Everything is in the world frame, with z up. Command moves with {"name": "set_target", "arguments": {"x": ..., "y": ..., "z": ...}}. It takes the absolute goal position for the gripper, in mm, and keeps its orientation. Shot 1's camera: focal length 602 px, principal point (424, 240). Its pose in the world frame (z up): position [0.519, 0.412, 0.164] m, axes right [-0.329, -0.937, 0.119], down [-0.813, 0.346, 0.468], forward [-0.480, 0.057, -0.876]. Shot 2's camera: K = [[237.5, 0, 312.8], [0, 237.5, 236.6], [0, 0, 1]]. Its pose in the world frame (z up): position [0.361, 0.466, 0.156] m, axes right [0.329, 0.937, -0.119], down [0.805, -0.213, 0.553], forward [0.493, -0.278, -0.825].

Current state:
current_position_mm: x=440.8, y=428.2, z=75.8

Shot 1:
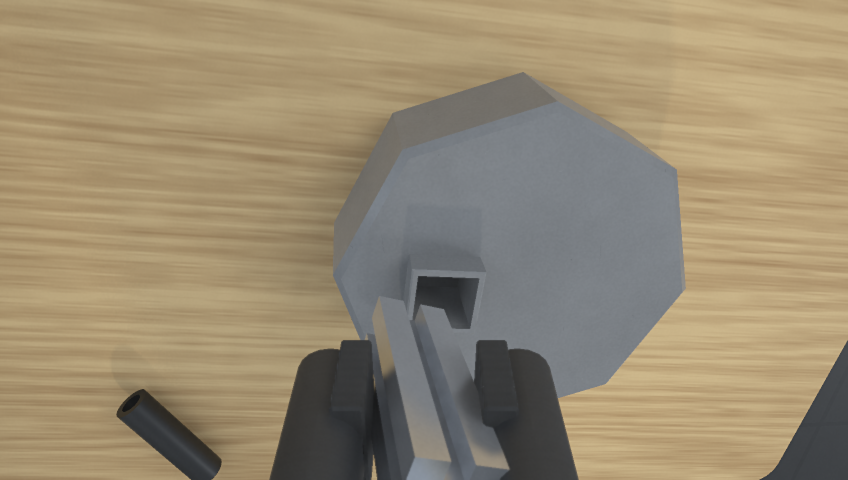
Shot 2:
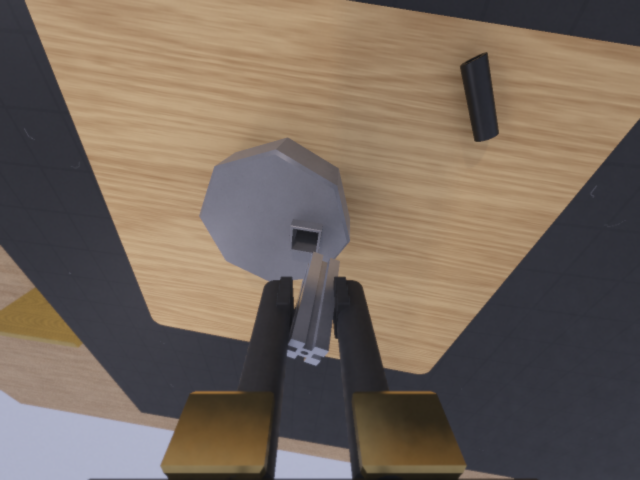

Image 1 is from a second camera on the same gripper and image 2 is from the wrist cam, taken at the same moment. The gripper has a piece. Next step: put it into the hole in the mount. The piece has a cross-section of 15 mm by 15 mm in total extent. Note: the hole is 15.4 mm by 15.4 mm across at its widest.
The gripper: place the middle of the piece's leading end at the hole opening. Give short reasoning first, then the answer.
Now at x=440.8, y=428.2, z=75.8
Move by x=-7.9, y=-10.1, z=-15.9
x: 440.8 - 7.9 = 432.9
y: 428.2 - 10.1 = 418.1
z: 75.8 - 15.9 = 59.9
Answer: {"name": "set_target", "arguments": {"x": 432.9, "y": 418.1, "z": 59.9}}
